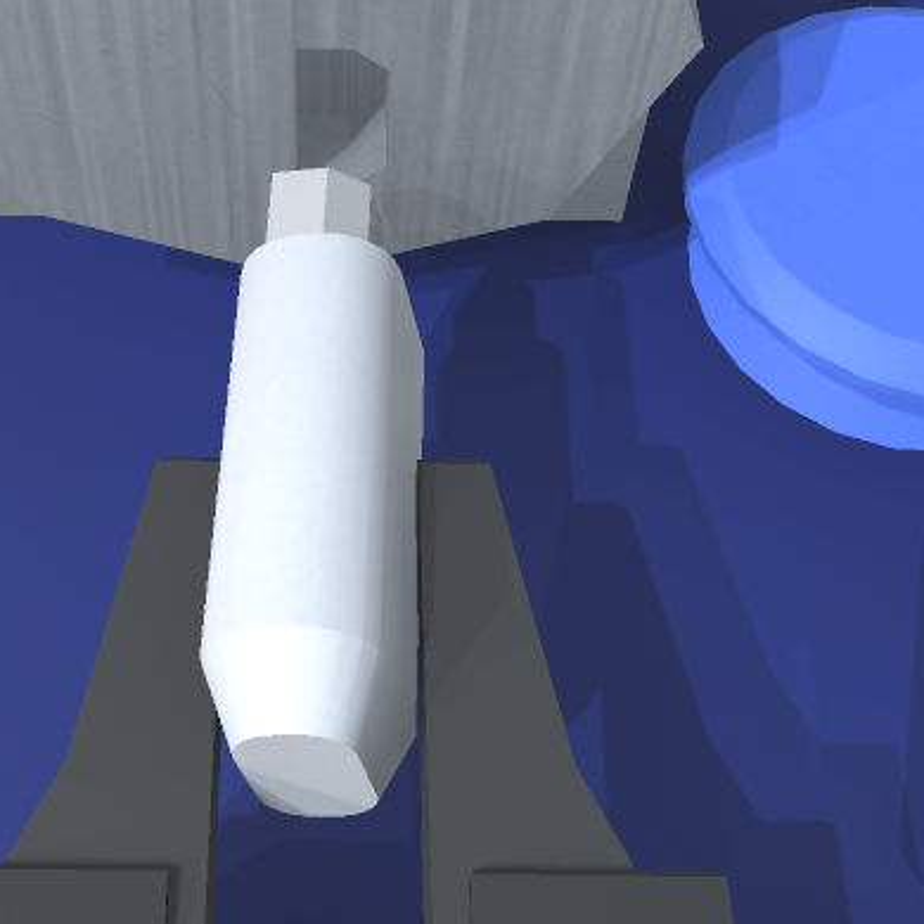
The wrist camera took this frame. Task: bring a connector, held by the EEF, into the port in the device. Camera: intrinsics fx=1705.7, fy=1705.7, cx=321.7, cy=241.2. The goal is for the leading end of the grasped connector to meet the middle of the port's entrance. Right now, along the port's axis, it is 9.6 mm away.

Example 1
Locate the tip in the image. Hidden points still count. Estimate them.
(340, 235)
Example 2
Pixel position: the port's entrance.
(342, 120)
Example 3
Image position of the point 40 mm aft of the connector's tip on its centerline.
(314, 653)
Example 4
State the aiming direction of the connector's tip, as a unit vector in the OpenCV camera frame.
[0.06, -0.78, 0.62]
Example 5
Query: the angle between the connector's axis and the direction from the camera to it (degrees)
51°
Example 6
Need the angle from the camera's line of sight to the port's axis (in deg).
50°
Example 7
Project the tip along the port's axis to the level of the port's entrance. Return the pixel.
(341, 150)
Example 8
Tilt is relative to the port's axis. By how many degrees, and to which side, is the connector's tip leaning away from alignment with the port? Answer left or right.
3 degrees, right
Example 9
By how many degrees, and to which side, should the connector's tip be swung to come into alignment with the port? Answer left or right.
3 degrees, left
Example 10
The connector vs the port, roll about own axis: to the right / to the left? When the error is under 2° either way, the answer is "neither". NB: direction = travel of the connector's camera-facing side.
Left
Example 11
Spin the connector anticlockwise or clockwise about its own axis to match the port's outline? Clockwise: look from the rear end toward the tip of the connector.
Clockwise
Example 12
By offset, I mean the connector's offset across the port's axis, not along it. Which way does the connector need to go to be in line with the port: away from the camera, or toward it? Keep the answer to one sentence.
It needs to go toward the camera.
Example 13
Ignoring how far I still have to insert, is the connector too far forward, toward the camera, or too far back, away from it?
It's too far back.
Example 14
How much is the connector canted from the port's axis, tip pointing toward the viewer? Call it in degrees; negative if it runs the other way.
-3
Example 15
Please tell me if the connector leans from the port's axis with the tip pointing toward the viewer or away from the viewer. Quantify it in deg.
Away, 3°
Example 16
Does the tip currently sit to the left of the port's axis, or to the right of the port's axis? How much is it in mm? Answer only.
Left, 0.1 mm
